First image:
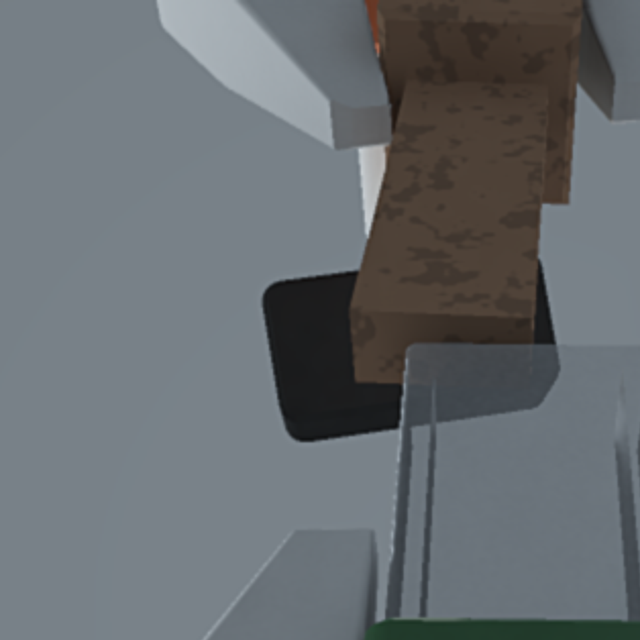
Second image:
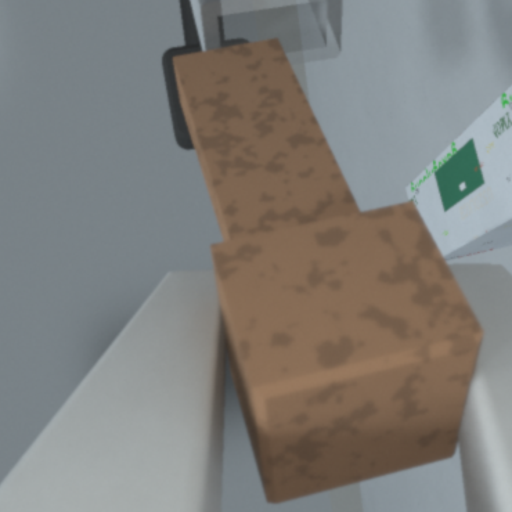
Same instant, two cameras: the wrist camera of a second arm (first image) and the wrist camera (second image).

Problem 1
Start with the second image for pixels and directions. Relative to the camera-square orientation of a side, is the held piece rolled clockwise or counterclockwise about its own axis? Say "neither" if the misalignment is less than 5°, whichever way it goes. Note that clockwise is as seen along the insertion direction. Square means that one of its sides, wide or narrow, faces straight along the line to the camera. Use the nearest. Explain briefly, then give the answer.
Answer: Across its leading end, its midline runs from x=176, y=79 to x=278, y=60
Square to the camera, that would run from x=179, y=89 to x=277, y=49
So it's rolled about 13° clockwise
=> clockwise
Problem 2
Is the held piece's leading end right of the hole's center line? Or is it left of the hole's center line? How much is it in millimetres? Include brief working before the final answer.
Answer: Leading end at x=228, y=69, hole at x=273, y=32
Gap along the axis ≈ 2.7 mm
Pushed straight in, it lands at x=225, y=60
Its miss has a component of 54.3 px left
Scale that way ≈ 5.86 px/mm
Offset = 54.3 / 5.86 = 9.3 mm
=> 9.3 mm left
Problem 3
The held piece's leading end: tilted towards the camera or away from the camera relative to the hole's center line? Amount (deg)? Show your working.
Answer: If it were straight, the held piece would be seen about 38° from end-on
It's seen about 34° from end-on
Its back end leans 38 - 34 = 4° towards the camera, so its leading end points away from the camera
=> 4° away
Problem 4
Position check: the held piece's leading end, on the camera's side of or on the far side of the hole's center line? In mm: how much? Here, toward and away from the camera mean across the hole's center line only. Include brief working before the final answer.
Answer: Leading end at x=228, y=69, hole at x=273, y=32
Gap along the axis ≈ 2.7 mm
Pushed straight in, it lands at x=225, y=60
Its miss has a component of 12.0 px away from the camera
Scale that way ≈ 4.96 px/mm
Offset = 12.0 / 4.96 = 2.4 mm
=> 2.4 mm to the far side
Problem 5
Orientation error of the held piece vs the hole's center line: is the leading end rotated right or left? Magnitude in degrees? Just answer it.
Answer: 4° left
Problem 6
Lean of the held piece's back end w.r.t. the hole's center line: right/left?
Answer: right
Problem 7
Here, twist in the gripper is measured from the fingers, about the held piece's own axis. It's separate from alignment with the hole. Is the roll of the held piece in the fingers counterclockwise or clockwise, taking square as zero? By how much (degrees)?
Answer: 1° counterclockwise
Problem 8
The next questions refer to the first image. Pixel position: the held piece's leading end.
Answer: x=441, y=350
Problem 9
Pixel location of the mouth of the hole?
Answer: x=526, y=400
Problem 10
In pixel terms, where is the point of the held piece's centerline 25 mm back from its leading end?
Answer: x=461, y=222
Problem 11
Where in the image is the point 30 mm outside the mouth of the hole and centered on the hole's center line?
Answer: x=524, y=226
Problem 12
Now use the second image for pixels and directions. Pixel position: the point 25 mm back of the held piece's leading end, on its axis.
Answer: x=263, y=160
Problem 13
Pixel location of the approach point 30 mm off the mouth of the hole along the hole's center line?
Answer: x=314, y=152
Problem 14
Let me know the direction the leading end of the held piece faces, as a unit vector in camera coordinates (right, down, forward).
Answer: [-0.26, -0.75, 0.61]
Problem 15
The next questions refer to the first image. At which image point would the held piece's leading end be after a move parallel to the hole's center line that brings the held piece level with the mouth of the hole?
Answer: x=440, y=368
